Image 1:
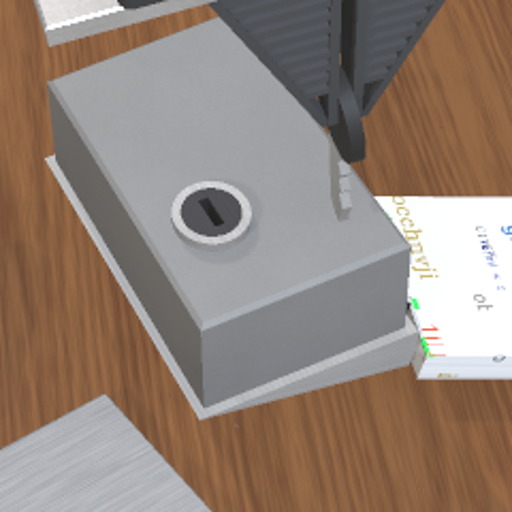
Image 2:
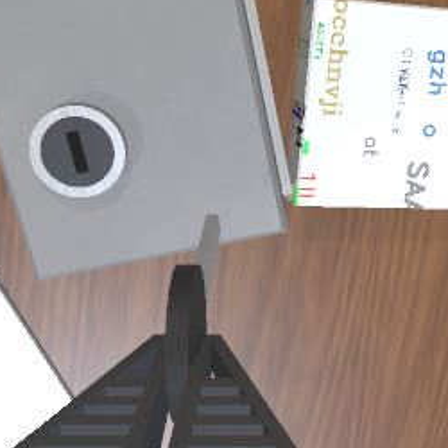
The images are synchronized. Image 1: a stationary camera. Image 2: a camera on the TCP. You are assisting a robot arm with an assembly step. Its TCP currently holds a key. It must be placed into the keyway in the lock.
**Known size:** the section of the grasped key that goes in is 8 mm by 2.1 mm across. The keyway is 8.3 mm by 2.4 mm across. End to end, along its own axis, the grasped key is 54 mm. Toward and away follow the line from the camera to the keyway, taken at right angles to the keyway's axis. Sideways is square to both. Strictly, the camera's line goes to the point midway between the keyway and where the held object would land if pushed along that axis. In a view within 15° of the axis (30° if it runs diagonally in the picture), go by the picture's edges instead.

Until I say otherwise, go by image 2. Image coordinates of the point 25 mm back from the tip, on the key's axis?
(200, 287)

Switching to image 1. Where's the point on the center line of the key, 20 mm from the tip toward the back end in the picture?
(340, 167)

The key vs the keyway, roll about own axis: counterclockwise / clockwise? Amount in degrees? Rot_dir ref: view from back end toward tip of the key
10 degrees clockwise

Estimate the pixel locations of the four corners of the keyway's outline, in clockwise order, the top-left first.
(198, 201), (207, 197), (224, 223), (215, 227)

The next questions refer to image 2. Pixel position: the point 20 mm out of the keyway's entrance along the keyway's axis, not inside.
(56, 181)

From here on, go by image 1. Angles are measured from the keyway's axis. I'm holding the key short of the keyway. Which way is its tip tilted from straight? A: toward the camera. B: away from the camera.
B

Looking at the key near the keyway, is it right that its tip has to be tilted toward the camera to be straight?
Yes

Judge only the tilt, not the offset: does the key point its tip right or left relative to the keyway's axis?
Right

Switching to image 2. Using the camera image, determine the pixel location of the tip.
(214, 227)

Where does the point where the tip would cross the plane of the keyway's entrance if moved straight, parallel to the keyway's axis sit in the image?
(215, 216)

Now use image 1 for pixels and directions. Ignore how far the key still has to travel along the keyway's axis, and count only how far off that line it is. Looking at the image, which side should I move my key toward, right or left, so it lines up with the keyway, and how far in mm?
Left, 29 mm

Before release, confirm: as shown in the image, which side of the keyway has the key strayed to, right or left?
Right

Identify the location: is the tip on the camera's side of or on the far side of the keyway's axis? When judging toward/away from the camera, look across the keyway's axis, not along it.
Camera's side

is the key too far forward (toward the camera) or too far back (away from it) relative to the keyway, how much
too far forward, 4 mm

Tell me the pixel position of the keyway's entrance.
(211, 212)

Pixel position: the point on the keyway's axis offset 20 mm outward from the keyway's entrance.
(209, 158)

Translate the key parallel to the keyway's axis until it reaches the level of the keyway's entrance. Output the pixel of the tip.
(341, 233)

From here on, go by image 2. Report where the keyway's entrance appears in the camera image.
(77, 152)

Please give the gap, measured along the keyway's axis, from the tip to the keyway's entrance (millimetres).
6

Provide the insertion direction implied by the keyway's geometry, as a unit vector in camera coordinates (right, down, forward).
[-0.07, -0.32, 0.95]

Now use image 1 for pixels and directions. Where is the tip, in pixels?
(341, 216)
